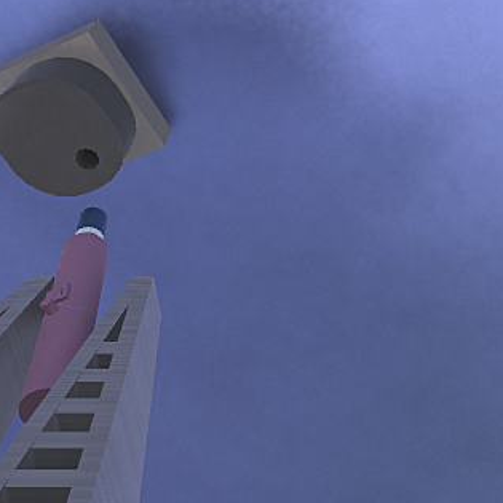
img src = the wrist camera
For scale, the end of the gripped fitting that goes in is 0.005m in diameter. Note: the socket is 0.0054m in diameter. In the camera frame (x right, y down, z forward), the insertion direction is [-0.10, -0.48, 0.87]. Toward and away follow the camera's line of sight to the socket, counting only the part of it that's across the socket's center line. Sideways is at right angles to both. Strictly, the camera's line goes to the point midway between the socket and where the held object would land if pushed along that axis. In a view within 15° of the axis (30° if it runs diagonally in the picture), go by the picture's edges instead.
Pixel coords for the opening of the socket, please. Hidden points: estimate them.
(86, 159)
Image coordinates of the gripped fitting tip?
(93, 218)
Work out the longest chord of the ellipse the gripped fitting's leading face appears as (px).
28
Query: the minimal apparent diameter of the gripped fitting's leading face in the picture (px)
23
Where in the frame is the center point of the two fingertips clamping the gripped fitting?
(98, 296)
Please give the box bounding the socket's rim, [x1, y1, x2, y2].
[74, 149, 99, 169]
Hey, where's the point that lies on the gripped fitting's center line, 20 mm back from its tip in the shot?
(80, 275)
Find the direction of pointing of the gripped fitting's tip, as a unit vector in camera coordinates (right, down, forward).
[-0.24, -0.46, 0.85]
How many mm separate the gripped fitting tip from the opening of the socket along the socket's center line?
39.0 mm
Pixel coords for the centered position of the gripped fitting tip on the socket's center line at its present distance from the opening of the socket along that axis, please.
(32, 250)
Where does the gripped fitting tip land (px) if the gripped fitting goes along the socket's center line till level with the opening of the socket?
(138, 131)
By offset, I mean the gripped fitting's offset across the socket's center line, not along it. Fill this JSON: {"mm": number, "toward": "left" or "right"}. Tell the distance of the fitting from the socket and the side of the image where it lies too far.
{"mm": 6.8, "toward": "right"}
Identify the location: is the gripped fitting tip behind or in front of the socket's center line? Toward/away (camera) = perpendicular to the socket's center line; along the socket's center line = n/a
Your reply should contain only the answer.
in front
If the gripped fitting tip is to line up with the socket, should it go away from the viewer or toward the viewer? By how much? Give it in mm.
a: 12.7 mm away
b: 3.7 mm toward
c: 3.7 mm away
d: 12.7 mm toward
a
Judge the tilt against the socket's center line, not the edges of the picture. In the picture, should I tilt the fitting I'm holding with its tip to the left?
No
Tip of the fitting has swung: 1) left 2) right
1
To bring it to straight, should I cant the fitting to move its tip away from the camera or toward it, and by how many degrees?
Tip toward the camera, 5°
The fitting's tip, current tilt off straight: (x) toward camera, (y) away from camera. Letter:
y
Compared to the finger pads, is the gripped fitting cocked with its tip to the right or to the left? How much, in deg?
14° left
